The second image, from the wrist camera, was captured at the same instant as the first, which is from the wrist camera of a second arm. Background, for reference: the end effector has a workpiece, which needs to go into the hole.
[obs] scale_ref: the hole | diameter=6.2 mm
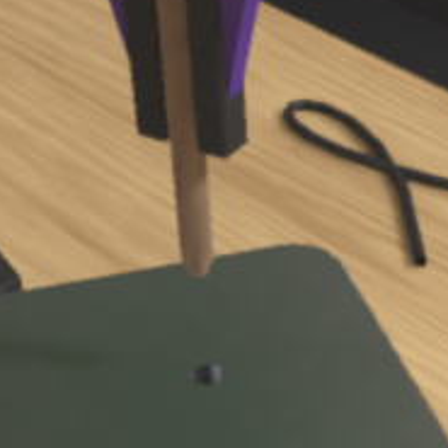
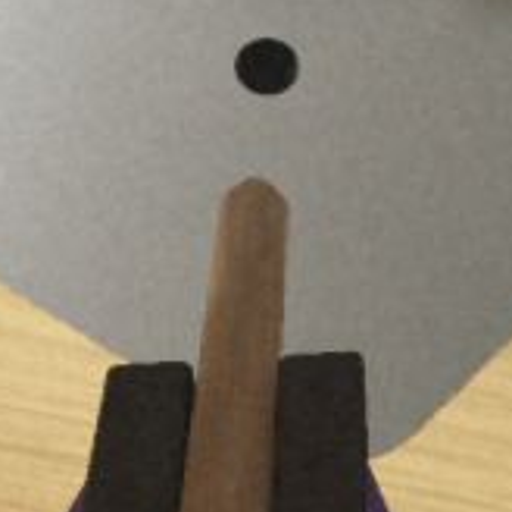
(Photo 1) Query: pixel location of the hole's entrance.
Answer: (207, 374)
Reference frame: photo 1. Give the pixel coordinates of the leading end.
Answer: (198, 272)
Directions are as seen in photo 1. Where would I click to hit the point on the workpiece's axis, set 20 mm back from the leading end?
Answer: (190, 173)
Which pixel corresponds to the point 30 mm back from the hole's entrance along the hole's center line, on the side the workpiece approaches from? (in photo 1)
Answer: (195, 237)
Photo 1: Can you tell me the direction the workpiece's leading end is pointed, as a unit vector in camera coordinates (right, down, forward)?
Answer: [-0.02, 0.76, 0.65]
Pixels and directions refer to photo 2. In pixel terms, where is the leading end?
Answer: (255, 190)
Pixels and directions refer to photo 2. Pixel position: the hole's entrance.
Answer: (267, 67)
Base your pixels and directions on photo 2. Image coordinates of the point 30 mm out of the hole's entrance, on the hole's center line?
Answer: (252, 238)
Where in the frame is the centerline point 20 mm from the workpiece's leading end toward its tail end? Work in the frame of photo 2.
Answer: (242, 331)
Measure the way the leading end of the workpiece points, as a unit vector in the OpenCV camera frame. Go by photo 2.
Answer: [-0.08, -0.44, 0.89]
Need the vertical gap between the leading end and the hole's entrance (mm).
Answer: 22.7
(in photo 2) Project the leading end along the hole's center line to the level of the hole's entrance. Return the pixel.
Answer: (266, 66)
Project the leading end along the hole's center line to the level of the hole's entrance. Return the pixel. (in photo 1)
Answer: (207, 374)
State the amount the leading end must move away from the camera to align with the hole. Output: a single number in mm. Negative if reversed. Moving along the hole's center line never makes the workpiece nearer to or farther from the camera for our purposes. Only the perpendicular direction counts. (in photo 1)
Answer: 0.1
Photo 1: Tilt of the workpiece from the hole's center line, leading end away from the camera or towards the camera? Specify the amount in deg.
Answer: 0°
